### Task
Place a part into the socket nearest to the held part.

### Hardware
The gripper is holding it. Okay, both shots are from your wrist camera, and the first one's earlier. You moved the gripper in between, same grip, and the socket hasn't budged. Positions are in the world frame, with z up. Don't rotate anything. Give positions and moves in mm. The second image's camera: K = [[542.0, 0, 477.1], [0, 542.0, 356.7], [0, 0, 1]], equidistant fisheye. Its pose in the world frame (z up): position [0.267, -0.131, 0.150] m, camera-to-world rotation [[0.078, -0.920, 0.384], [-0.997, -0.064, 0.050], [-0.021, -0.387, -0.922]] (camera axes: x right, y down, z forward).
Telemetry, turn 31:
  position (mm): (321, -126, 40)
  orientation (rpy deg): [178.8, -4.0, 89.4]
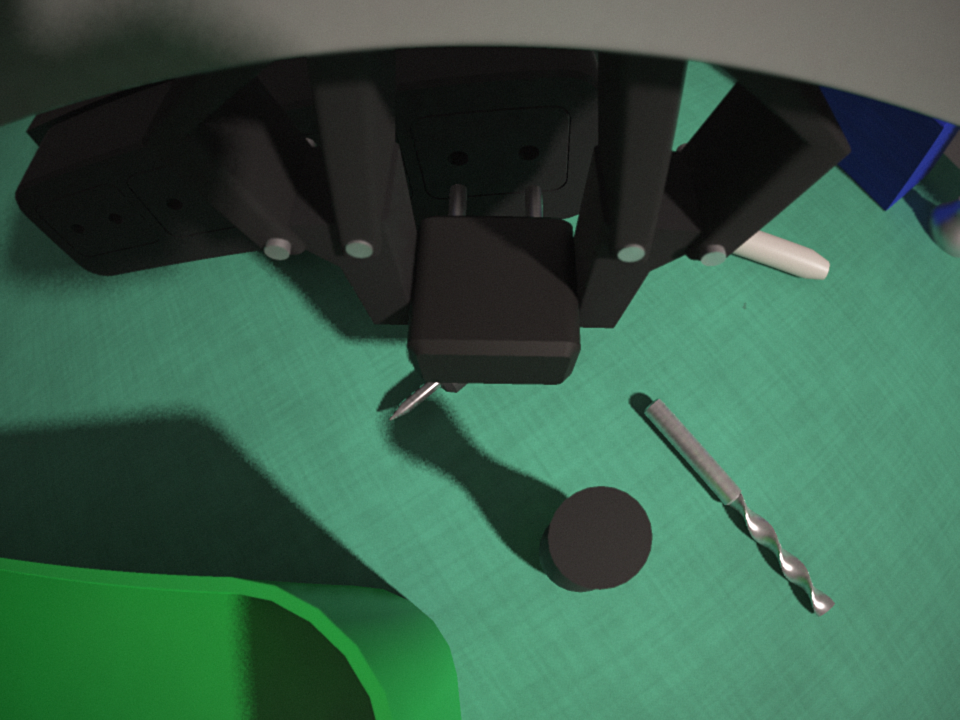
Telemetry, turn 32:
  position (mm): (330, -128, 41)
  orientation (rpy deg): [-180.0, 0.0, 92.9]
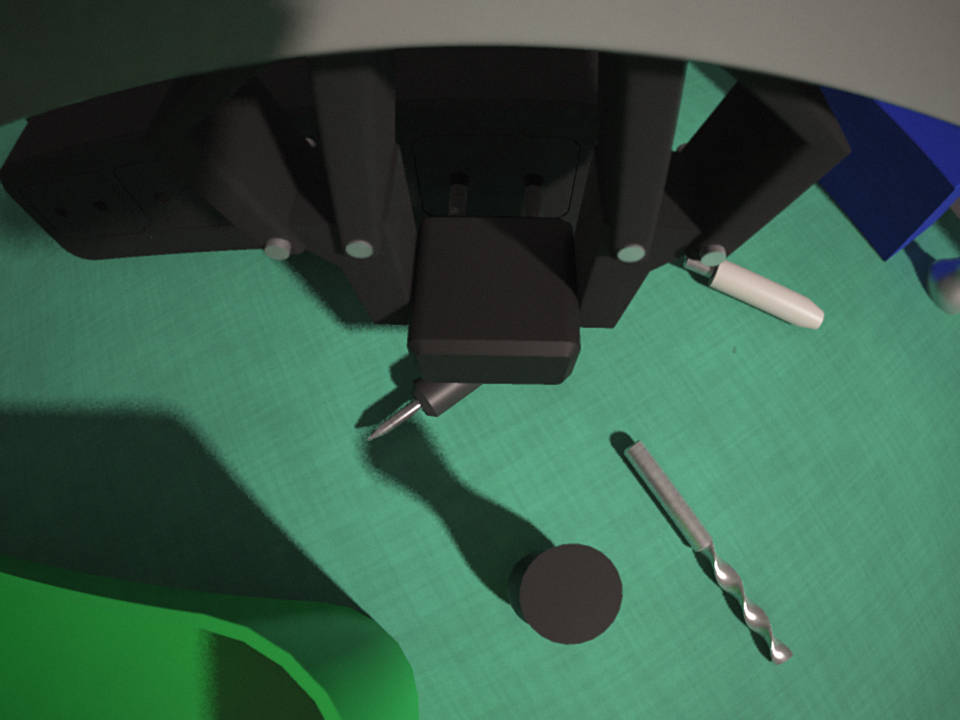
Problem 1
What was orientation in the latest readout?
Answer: [-180.0, 0.0, 92.9]
